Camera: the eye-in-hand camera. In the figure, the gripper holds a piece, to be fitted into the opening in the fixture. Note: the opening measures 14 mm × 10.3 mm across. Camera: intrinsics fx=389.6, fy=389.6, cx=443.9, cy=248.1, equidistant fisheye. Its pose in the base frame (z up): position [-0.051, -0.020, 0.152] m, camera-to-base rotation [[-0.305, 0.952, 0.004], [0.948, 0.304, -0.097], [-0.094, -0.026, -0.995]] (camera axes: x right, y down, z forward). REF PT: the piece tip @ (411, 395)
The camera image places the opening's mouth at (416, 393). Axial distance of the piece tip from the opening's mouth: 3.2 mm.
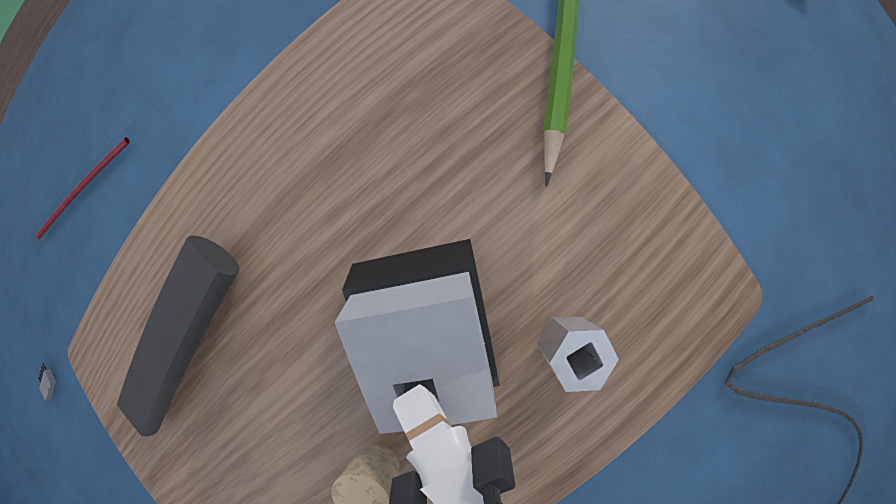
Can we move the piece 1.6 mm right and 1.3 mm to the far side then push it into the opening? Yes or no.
No. Swing the piece's rear end 30.1 degrees left and 17.6 degrees to the near side, pivoting on its tip. Roll it 14.0 degrees clockwise, as seen from its rear end. Then make that move, and guide it straight in.

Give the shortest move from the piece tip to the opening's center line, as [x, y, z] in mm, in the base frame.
[0.9, 1.7, -0.6]

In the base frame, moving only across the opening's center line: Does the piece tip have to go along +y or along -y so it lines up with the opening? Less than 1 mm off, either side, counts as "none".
+y

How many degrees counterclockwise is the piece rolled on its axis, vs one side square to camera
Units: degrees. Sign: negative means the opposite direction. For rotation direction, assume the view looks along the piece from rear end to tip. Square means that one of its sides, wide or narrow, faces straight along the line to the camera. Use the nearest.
12.7

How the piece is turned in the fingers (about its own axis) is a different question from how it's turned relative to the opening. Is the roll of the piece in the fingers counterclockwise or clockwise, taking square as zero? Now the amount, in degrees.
clockwise, 11.1 degrees

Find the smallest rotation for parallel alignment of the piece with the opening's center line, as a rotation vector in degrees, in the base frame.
[31, -12, -7]

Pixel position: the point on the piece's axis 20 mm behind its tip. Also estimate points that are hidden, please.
(437, 445)

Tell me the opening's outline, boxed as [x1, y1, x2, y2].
[392, 378, 439, 407]

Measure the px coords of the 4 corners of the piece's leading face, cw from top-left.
(394, 399), (419, 384), (427, 391), (403, 406)

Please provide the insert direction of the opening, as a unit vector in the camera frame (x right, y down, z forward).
[0.02, -0.29, 0.96]

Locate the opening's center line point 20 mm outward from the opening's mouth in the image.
(410, 433)

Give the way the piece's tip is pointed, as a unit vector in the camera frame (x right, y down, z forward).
[-0.44, -0.56, 0.70]

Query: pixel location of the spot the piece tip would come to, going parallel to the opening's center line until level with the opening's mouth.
(412, 389)
